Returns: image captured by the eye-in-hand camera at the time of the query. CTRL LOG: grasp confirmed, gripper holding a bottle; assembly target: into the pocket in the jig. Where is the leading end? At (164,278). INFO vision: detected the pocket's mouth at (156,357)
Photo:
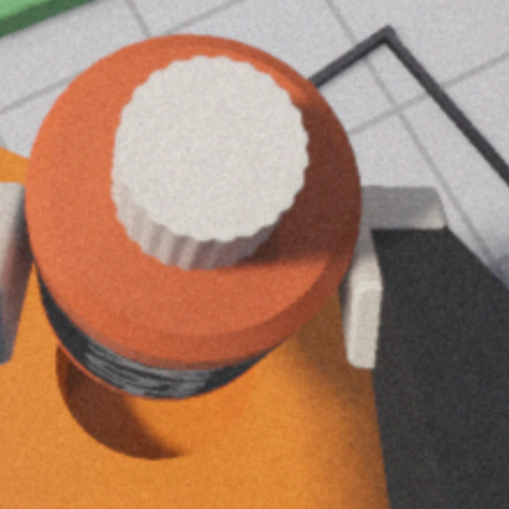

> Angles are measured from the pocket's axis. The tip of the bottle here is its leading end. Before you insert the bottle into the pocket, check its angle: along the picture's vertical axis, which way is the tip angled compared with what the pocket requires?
Up
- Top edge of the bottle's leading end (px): (166,174)
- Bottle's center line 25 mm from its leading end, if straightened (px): (156,210)
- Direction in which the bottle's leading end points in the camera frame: [-0.11, 0.23, 0.97]
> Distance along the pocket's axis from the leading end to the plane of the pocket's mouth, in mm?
Hard to tell when looking along the axis: roughly 35 to 55 mm. A look from the side would settle it.
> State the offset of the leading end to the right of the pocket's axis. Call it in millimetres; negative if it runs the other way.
2.6
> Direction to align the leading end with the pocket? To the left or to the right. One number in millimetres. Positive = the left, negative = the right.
2.6
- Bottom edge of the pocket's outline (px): (155,460)
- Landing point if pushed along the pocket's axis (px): (173,357)
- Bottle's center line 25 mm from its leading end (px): (181,232)
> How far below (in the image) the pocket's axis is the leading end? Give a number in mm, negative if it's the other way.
-0.1
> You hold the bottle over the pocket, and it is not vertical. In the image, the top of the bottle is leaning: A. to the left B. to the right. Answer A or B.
B
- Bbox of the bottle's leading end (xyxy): [56, 174, 270, 385]
